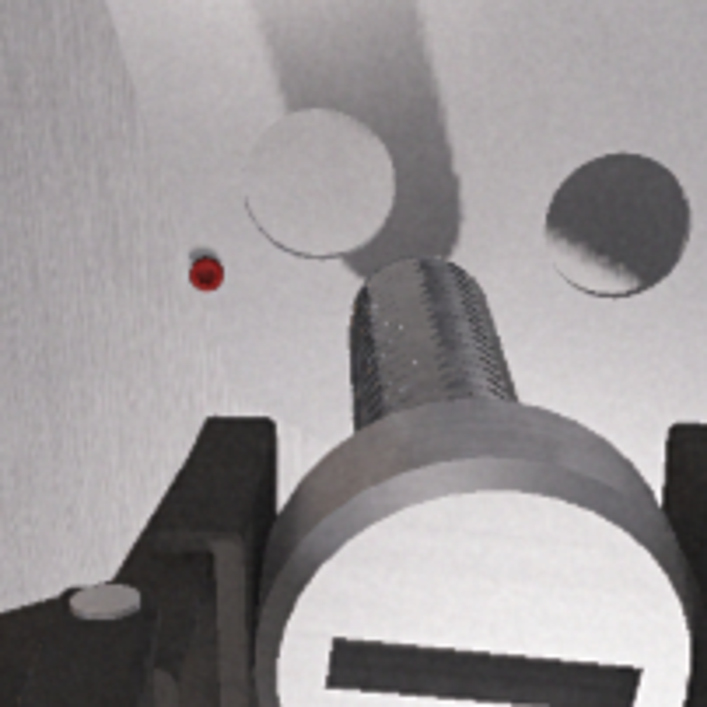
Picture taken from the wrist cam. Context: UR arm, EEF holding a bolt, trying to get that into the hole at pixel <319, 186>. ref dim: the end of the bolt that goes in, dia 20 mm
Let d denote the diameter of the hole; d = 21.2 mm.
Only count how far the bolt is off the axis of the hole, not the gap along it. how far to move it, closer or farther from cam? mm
closer, 18 mm
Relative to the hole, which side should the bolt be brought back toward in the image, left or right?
Left
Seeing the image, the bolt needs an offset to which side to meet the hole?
The left
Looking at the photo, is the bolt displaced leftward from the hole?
No
